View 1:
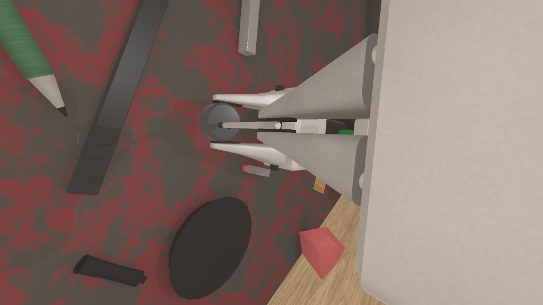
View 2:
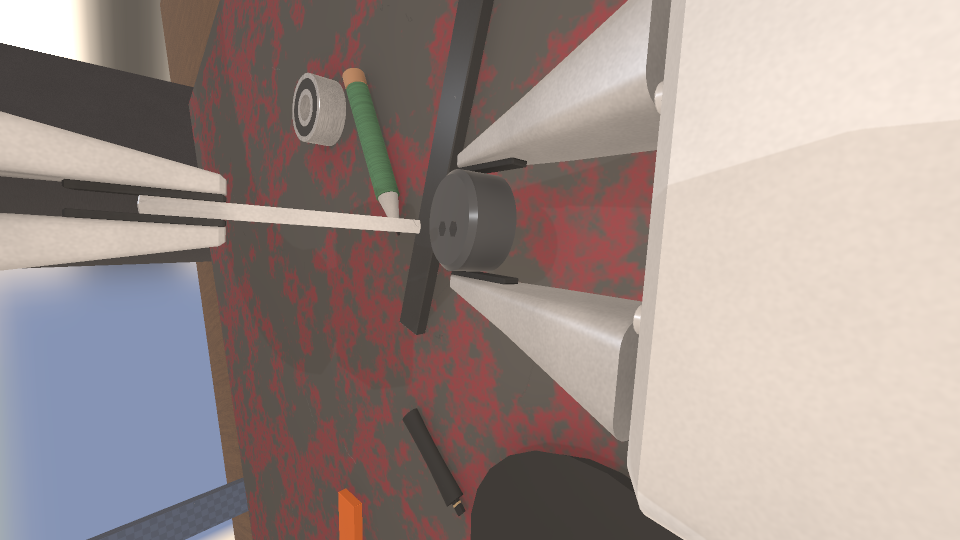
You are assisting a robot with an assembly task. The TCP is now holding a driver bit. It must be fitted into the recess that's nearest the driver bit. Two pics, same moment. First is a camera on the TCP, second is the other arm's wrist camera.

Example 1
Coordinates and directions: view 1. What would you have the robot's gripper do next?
It's lined up and straight, so slide it straight in.
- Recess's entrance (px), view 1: (220, 125)
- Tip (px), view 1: (224, 125)
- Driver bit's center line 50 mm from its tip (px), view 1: (258, 125)
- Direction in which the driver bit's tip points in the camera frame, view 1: [-0.61, -0.10, 0.79]
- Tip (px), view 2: (418, 226)
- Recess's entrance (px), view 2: (442, 228)
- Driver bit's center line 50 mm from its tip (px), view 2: (239, 212)
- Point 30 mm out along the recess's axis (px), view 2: (351, 221)
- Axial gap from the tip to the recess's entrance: 8 mm
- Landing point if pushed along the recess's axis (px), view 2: (442, 228)
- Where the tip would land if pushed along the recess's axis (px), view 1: (220, 125)
